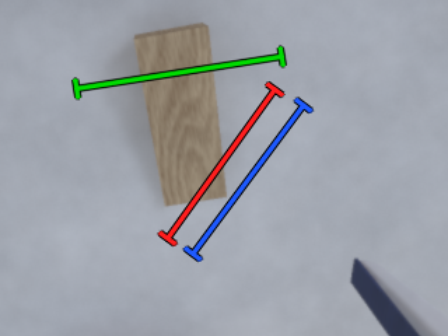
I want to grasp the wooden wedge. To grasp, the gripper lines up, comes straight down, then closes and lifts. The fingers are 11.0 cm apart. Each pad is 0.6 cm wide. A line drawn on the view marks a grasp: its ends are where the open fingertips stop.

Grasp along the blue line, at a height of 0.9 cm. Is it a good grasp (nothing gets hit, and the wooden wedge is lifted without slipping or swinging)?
No.
